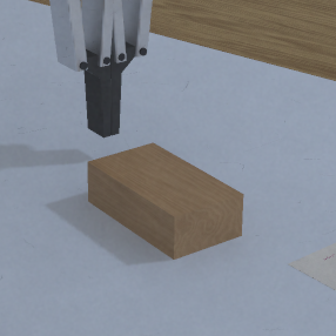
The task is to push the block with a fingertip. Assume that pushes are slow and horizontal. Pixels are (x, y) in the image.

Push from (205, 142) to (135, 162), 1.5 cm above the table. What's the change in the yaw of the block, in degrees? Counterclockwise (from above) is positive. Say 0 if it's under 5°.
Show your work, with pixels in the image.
In the image, it goes mostly left.
The center of mass is at (162, 197). Projected to the push's height, it's at (163, 192).
The push's line passes above the center of mass.
Pushing left, above the center of mass, turns it counterclockwise.
Answer: 18
